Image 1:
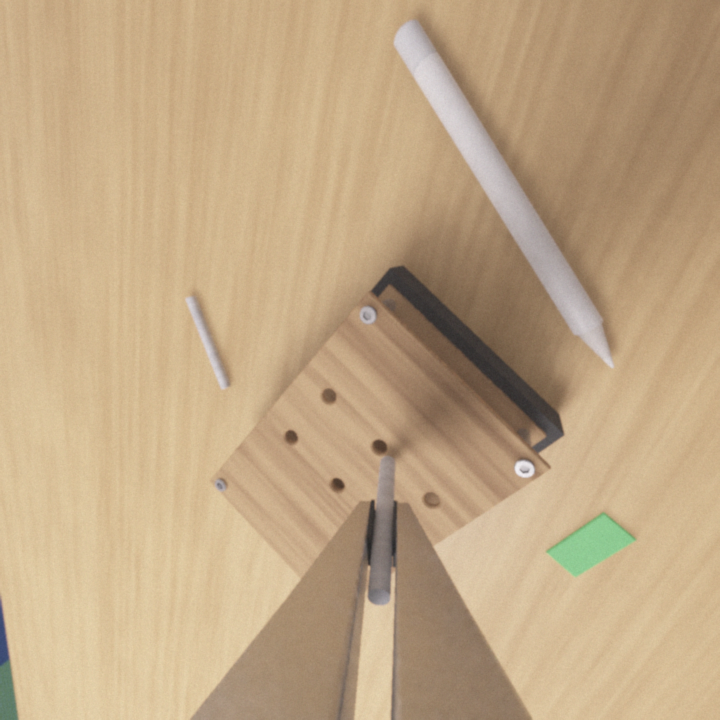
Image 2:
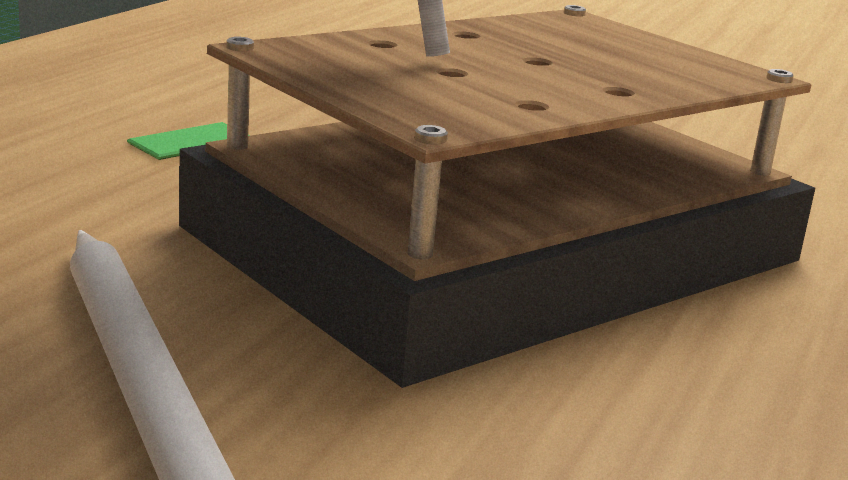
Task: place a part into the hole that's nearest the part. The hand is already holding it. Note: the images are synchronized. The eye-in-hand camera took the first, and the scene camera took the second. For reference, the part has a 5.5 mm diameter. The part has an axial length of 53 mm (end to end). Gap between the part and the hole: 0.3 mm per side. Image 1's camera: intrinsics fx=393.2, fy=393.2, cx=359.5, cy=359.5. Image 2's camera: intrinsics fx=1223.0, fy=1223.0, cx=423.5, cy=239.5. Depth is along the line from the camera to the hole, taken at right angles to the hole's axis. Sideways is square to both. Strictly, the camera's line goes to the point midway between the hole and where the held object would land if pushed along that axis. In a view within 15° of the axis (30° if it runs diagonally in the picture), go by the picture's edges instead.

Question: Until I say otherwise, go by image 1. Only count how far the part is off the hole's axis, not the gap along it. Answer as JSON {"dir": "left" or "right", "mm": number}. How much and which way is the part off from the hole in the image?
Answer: {"dir": "right", "mm": 5}

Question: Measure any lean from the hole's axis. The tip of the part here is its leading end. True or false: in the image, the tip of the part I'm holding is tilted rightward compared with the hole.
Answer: False

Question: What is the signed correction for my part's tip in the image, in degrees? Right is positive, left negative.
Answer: 16°

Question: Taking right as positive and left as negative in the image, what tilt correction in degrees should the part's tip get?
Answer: 16°

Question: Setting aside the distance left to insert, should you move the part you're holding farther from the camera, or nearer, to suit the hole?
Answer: Nearer

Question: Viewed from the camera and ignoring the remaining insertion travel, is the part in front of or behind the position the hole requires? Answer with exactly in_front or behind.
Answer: behind

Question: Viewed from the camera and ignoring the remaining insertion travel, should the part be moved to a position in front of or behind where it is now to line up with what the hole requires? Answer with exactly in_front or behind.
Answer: in_front
